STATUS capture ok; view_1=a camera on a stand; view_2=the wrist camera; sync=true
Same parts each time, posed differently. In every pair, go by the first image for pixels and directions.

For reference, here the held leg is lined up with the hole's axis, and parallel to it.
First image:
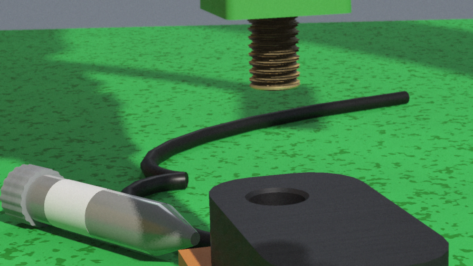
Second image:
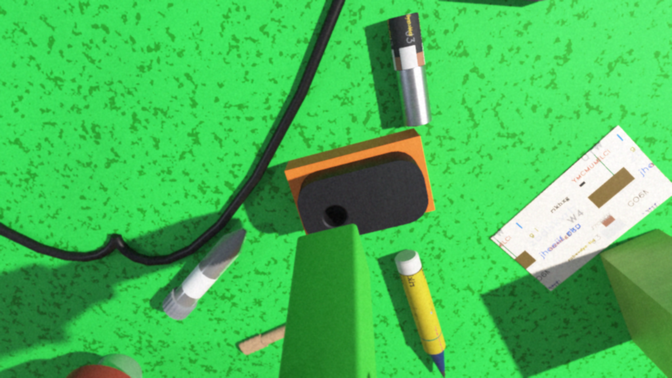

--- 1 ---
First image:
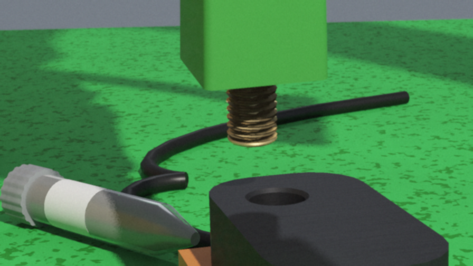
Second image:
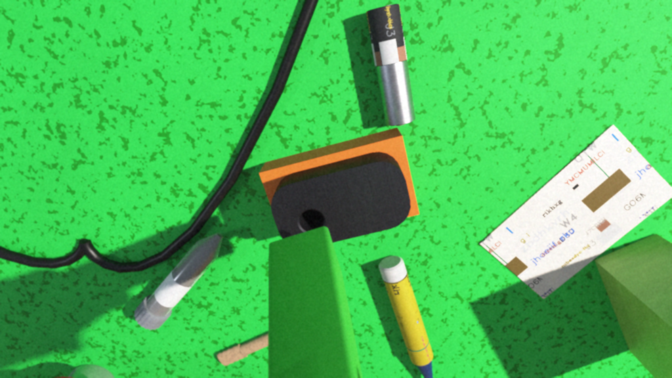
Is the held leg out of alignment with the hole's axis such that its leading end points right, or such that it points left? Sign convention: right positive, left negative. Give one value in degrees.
-1
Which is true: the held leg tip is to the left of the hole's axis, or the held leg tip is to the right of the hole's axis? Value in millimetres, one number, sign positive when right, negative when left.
-4.6
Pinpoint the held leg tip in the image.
(252, 138)
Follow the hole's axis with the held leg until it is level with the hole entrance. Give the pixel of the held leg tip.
(253, 193)
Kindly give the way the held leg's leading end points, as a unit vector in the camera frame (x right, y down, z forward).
[0.02, 0.94, 0.35]

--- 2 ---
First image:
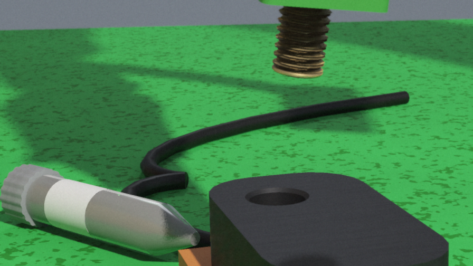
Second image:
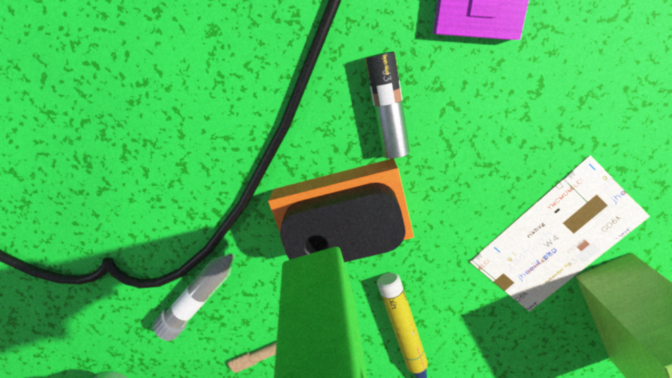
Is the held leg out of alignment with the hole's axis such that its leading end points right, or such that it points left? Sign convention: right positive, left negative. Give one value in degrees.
-9
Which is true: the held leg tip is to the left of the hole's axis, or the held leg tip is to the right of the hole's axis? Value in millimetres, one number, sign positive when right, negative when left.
+4.3
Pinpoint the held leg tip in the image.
(297, 72)
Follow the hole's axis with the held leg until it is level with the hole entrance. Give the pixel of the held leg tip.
(299, 198)
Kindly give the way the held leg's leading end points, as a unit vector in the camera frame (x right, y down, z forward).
[-0.11, 0.95, 0.30]

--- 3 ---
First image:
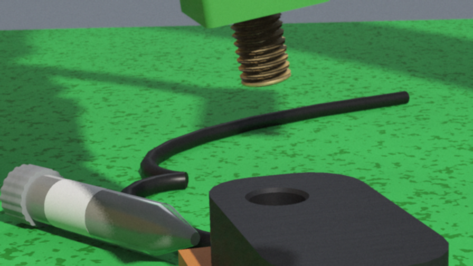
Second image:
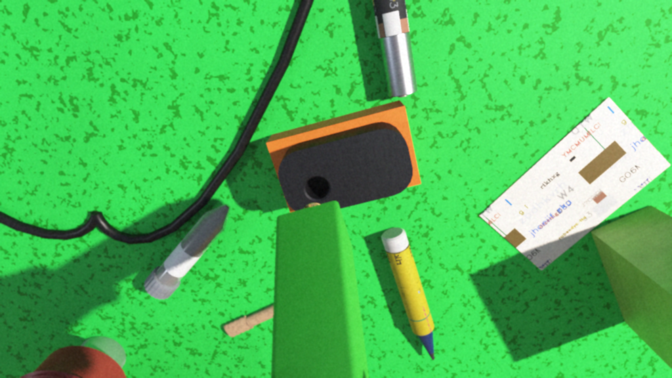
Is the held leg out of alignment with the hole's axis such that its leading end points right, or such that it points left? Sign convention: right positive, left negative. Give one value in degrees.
+8
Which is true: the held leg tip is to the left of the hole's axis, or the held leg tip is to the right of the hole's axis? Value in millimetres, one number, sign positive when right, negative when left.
-1.6
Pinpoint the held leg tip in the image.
(266, 80)
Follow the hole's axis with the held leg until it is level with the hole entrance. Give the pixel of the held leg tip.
(269, 196)
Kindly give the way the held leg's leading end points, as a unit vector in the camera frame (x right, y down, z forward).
[0.18, 0.94, 0.30]
